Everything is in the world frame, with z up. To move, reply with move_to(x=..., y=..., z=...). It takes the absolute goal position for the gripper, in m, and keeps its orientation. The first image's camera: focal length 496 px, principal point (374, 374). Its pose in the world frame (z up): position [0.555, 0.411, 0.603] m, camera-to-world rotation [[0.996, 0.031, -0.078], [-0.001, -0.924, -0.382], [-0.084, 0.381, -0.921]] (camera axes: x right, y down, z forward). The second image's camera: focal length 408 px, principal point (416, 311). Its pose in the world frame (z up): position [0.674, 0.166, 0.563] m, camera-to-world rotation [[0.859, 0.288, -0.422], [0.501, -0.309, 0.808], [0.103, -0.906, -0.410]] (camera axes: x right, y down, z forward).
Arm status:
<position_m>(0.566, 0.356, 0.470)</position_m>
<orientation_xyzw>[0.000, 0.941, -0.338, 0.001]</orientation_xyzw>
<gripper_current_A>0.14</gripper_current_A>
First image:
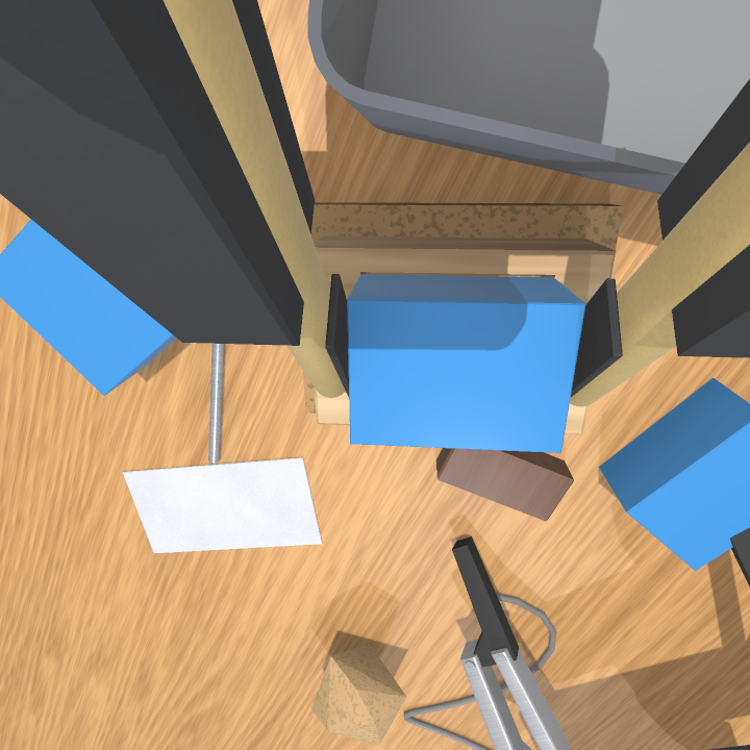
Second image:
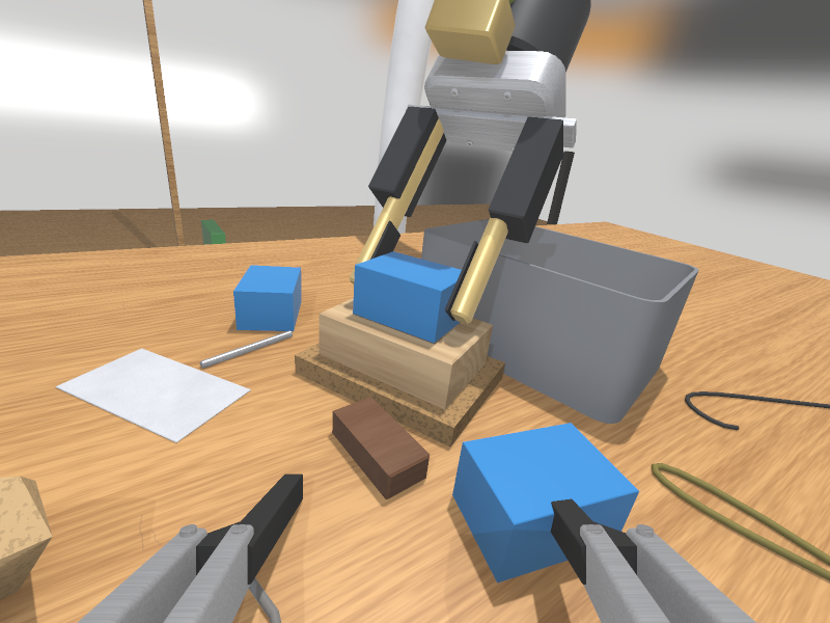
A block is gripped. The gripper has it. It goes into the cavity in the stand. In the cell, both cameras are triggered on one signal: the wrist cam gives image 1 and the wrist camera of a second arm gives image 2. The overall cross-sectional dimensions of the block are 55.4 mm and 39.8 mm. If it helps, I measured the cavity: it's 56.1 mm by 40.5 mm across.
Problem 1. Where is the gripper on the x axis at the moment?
0.566 m
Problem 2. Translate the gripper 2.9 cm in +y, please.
move_to(x=0.566, y=0.385, z=0.470)
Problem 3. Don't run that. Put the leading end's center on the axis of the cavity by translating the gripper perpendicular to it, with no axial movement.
move_to(x=0.566, y=0.356, z=0.470)
